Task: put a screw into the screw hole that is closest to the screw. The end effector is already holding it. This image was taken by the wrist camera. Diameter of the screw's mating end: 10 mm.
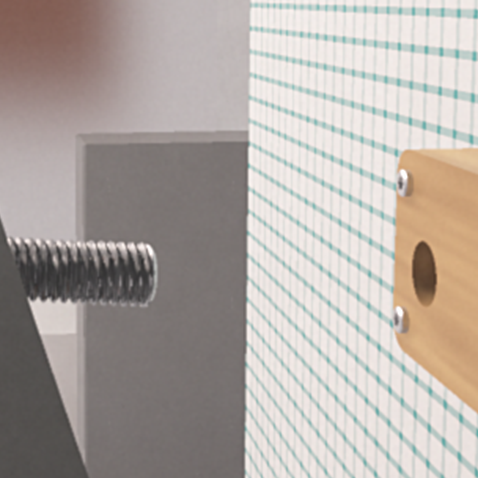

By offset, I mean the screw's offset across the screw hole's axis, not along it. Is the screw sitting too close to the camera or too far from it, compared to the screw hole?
Too close

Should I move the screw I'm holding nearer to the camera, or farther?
I should move it farther.

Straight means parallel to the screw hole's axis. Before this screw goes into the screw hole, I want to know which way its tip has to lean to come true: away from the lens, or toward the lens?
Toward the lens

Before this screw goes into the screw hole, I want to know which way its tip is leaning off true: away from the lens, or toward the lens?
Away from the lens

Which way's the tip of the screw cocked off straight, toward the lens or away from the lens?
Away

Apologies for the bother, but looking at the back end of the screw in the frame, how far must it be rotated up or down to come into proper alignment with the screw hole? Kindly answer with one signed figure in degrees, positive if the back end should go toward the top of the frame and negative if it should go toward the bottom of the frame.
-4°

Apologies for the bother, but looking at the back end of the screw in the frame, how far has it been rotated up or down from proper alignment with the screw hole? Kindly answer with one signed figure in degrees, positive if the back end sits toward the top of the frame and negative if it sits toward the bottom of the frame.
+4°
